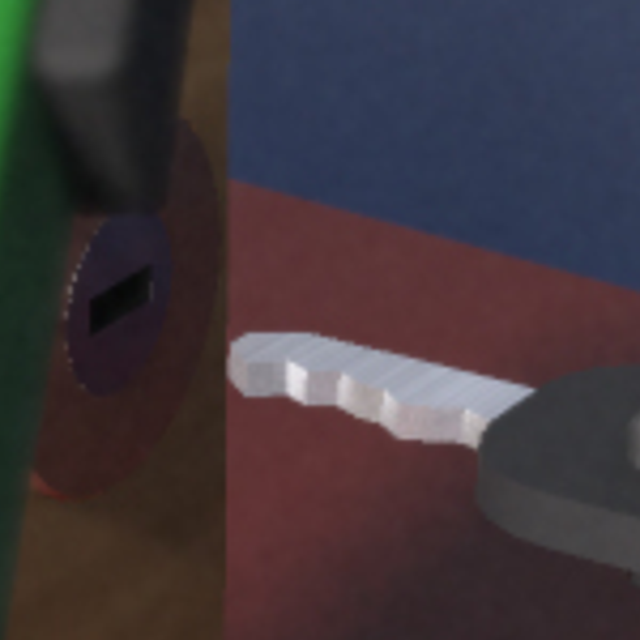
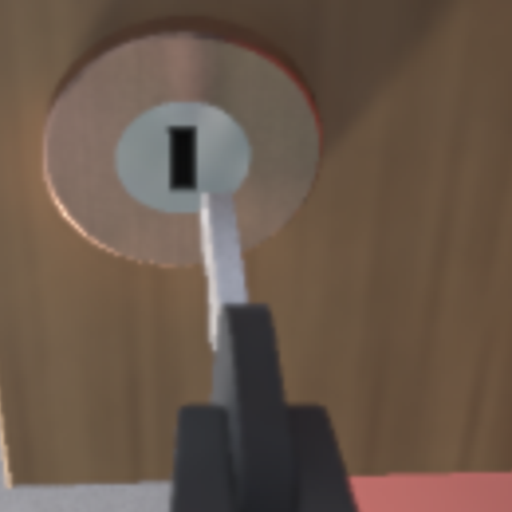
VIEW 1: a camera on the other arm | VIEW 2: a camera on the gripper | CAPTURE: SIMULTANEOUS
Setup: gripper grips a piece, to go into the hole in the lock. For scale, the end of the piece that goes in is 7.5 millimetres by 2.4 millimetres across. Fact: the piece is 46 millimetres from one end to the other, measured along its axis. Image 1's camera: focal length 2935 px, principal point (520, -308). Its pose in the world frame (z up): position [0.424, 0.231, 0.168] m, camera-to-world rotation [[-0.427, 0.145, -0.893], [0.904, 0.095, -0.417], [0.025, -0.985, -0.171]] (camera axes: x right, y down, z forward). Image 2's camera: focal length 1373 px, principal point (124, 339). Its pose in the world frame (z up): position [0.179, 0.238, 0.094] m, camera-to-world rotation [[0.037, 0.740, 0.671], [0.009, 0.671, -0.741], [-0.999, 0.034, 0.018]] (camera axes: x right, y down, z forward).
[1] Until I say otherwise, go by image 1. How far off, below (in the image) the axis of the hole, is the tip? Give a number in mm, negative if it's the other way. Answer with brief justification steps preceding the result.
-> Tip at (237, 355), hole at (120, 299)
Gap along the axis ≈ 9.0 mm
Pushed straight in, it lands at (128, 331)
Its miss has a component of 29.0 px down in the image
Scale that way ≈ 14.59 px/mm
Offset = 29.0 / 14.59 = 2.0 mm
=> +2.0

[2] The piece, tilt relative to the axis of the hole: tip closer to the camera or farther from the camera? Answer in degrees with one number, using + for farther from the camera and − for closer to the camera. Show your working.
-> If it were straight, the piece would be seen about 62° from end-on
It's seen about 61° from end-on
Its rear end leans 62 - 61 = 1° closer to the camera, so its tip points farther from the camera
=> +1

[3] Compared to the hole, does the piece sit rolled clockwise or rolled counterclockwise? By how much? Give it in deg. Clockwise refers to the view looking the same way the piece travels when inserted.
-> 2° clockwise

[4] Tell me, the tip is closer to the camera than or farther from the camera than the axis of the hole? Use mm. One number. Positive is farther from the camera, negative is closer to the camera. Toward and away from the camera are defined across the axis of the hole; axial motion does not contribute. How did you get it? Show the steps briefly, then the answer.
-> Image 1: tip at (237, 355), hole at (120, 299)
Image 2: tip at (214, 203), hole at (182, 159)
Let g be the gap along the axis, d the offset away from image 1's camera, and s the offset downward in image 1
s ≈ 2.0 mm
In image 1 it looks 8.8 mm out along the axis: 0.86 g + 0.51 d = 8.8
In image 2 it looks 4.4 mm out along the axis: 0.57 g - 0.72 d + 0.39 s = 4.4
Solving: g = 9.0 mm, d = 2.1 mm
=> +2.1

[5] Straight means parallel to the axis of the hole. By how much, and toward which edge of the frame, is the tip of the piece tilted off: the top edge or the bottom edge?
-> 2° toward the top edge
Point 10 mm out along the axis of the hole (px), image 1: (243, 326)
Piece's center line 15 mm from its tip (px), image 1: (426, 403)
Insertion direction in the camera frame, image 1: [-0.90, -0.10, 0.42]
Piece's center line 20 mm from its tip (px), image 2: (232, 352)
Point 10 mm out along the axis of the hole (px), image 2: (186, 219)
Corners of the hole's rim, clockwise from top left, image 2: (168, 126), (196, 125), (196, 190), (169, 191)
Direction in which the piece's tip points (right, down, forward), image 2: [-0.03, -0.70, 0.72]
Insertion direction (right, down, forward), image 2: [-0.01, -0.67, 0.74]
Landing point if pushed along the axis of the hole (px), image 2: (209, 149)

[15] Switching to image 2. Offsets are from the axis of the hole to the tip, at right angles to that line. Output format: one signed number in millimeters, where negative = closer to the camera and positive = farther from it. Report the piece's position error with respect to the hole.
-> -0.8

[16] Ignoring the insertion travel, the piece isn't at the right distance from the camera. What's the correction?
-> Move it farther from the camera.
